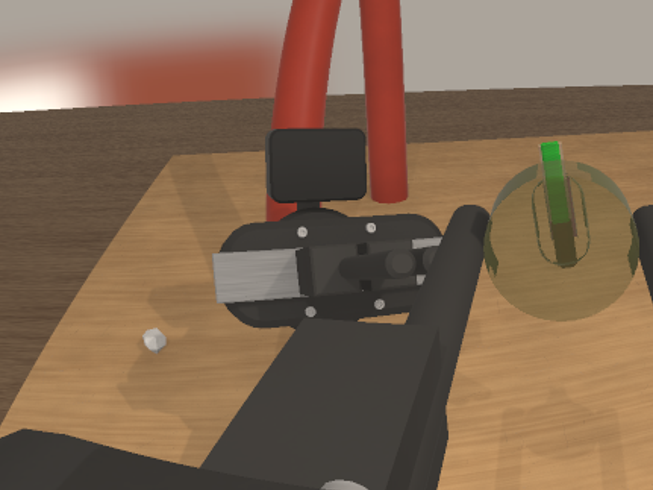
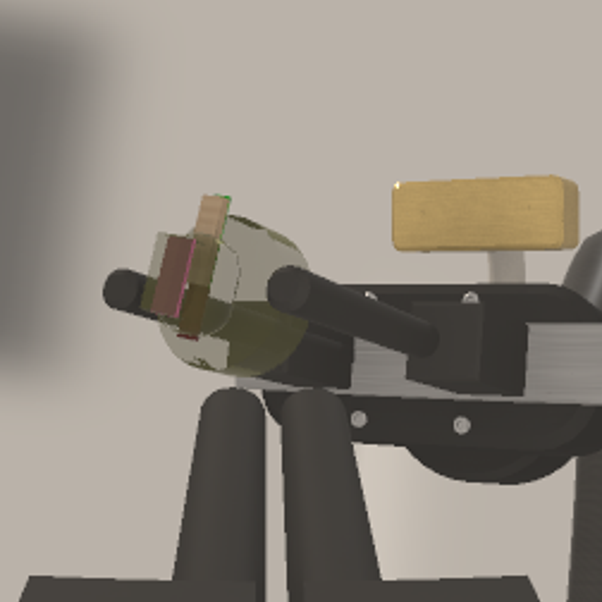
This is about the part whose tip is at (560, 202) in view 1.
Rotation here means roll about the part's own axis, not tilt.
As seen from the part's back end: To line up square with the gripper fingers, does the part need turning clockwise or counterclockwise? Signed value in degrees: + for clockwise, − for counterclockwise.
8
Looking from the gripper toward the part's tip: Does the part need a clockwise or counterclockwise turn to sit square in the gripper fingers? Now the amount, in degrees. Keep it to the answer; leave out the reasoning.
clockwise, 8°
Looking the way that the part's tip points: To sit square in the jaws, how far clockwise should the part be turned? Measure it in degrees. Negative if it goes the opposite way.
8
